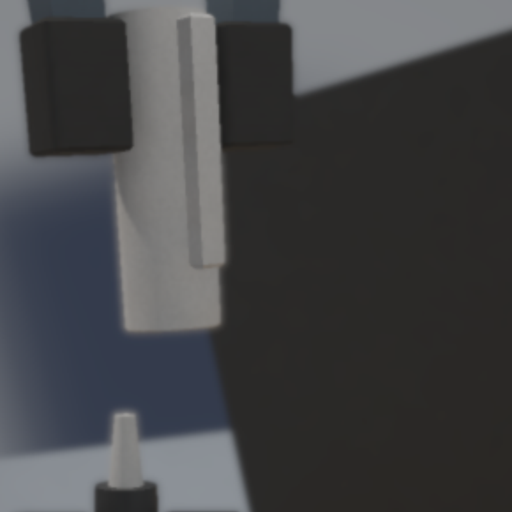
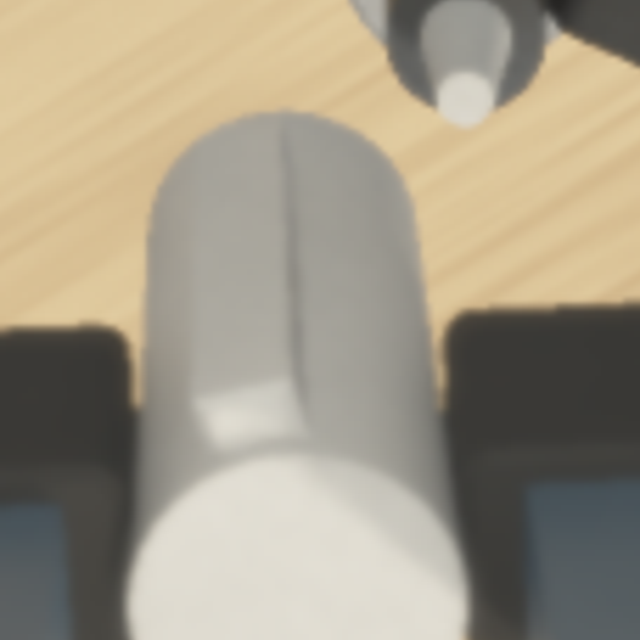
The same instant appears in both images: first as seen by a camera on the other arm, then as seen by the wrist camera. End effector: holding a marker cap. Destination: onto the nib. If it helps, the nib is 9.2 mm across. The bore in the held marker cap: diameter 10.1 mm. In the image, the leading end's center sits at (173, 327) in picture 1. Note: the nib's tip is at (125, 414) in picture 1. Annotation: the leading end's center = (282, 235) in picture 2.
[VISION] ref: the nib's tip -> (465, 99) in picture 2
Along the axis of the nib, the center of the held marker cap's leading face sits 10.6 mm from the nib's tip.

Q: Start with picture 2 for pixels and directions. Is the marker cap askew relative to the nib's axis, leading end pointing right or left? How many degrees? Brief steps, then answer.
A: Leading end at (282, 235)
30 mm back along its center line: (294, 519)
If it were straight, that would be at (246, 521)
The difference has a component of 47.4 px right
At about 25.38 px/mm, that's 47.4 / 25.38 = 1.9 mm
Its tail end leans asin(1.9 / 30) = 4° that way, so its leading end points left
So: left, 4°
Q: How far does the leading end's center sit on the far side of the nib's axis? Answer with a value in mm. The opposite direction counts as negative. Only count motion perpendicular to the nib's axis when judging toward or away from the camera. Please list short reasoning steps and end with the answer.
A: Picture 2: leading end at (282, 235), nib at (465, 99)
Picture 1: leading end at (173, 327), nib at (125, 414)
Let g be the gap along the axis, d the offset away from picture 2's camera, and s the offset to the right in picture 2
s ≈ -8.3 mm
In picture 2 it looks 6.4 mm out along the axis: 0.34 g + 0.94 d + 0.06 s = 6.4
In picture 1 it looks 11.3 mm out along the axis: 0.99 g + 0.11 d - 0.04 s = 11.3
Solving: g = 10.7 mm, d = 3.5 mm
So: 3.5
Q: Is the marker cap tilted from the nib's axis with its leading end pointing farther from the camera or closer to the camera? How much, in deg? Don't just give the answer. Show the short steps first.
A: Leading end at (282, 235)
30 mm back along its center line: (294, 519)
If it were straight, that would be at (246, 521)
The difference has a component of 5.0 px closer to the camera
At about 22.7 px/mm, that's 5.0 / 22.7 = 0.2 mm
Its tail end leans asin(0.2 / 30) = 0° that way
So: 0°
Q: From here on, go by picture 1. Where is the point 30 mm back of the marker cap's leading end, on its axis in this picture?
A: (158, 82)
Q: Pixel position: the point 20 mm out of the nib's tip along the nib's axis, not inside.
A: (122, 253)
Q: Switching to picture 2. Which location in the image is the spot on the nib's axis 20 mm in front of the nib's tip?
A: (464, 254)
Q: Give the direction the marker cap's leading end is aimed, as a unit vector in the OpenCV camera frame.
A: [-0.04, -0.41, 0.91]
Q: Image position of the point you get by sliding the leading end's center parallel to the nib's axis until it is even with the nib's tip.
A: (292, 155)
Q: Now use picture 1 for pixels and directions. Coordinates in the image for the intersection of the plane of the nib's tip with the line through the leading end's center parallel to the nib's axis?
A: (173, 408)
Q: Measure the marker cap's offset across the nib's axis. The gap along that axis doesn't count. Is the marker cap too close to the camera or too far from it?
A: Too far
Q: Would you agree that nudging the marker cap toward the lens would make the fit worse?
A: No
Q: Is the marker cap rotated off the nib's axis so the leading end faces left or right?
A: right
